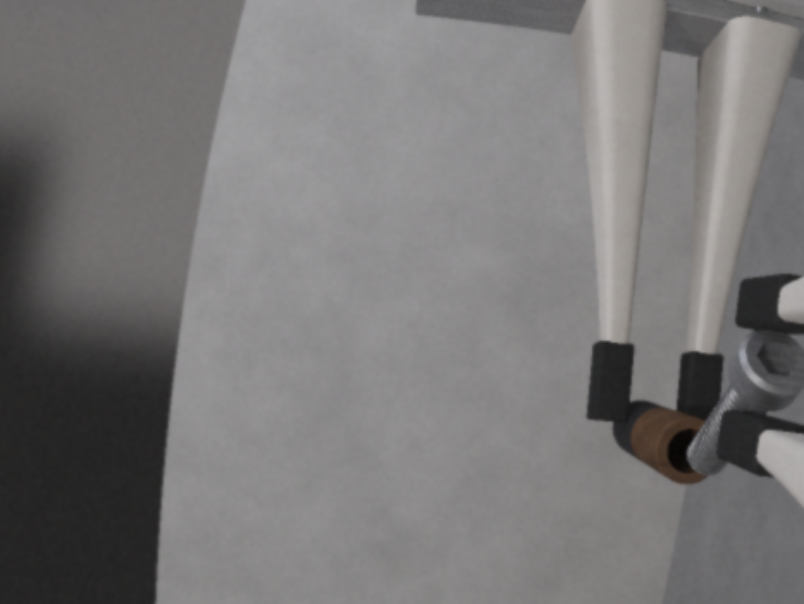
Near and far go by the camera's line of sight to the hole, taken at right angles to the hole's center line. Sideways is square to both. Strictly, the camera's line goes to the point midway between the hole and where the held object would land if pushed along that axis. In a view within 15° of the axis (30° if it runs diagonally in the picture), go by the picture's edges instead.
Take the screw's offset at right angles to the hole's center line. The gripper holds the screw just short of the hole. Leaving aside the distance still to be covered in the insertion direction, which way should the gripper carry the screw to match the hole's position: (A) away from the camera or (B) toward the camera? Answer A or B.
B

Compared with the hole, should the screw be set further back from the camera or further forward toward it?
Further forward

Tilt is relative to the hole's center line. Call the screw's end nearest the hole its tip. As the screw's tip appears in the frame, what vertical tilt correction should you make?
Tip tilted up
